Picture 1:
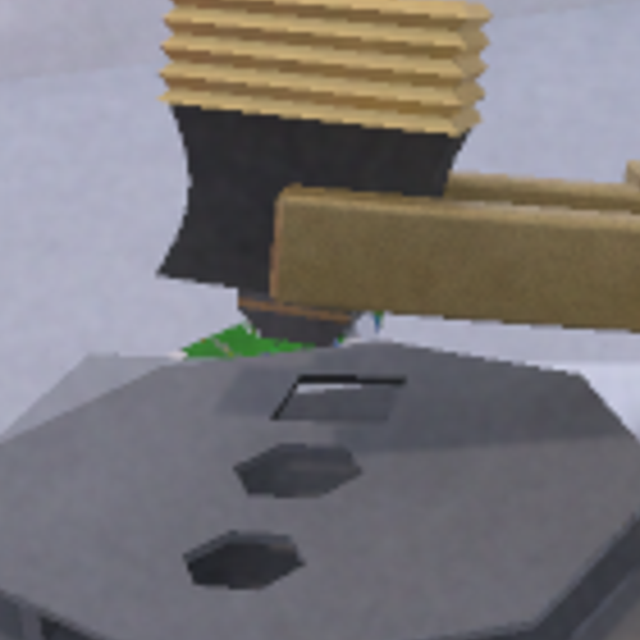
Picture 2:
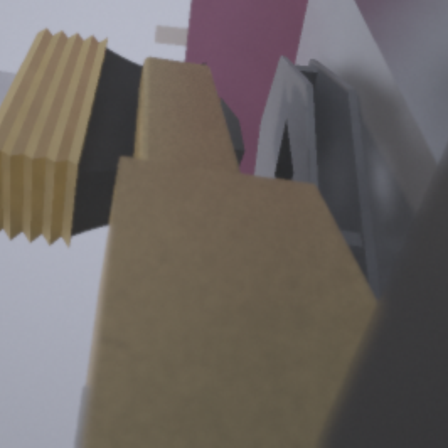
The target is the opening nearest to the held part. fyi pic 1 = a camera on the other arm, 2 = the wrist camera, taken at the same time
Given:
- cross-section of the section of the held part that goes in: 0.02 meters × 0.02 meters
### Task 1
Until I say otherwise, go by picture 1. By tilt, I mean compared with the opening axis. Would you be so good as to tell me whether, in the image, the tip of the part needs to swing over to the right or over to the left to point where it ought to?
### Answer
It needs to swing 10° over to the right.

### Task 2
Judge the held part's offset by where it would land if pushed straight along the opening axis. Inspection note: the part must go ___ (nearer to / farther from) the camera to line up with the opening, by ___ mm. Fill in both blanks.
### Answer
Nearer to, 1.7 mm

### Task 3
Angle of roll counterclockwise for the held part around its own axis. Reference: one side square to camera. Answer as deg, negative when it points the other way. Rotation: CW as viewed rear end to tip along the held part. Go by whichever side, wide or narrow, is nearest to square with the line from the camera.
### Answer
-15

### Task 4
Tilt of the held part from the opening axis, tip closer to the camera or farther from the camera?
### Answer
Closer

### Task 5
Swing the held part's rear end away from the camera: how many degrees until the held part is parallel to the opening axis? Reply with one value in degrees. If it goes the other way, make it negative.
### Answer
-5

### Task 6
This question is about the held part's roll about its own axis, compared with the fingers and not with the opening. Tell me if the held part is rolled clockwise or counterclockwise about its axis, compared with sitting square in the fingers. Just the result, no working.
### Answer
Clockwise
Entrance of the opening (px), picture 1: [340, 398]
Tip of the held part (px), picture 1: [305, 334]
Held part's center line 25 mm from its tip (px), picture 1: [317, 199]
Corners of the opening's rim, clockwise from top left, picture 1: [300, 374], [408, 376], [385, 423], [269, 420]
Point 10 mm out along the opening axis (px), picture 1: [336, 347]
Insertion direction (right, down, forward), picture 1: [0.09, 0.99, 0.13]
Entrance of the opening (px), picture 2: [283, 173]
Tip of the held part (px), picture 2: [236, 151]
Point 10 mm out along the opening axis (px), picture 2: [244, 167]
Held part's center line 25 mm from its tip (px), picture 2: [147, 138]
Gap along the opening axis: 12.3 mm
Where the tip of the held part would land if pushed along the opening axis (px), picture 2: [281, 157]
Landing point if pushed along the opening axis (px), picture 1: [310, 397]
